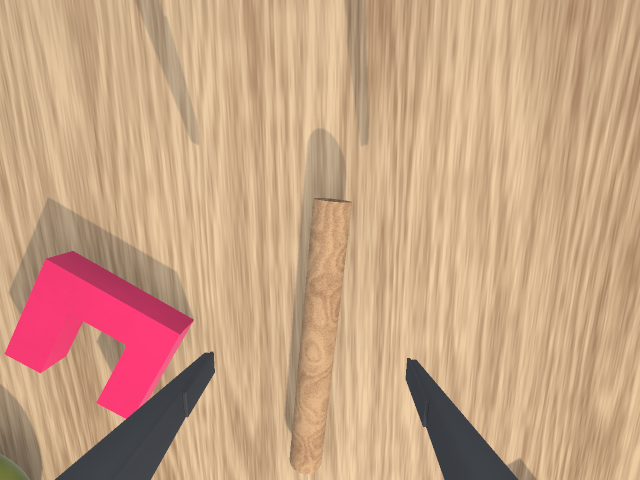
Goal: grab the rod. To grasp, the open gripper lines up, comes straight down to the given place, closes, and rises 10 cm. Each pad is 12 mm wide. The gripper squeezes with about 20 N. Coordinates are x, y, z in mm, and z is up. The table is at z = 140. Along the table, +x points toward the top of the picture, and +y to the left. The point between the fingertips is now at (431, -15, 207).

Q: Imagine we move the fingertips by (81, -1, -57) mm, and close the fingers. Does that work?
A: Yes
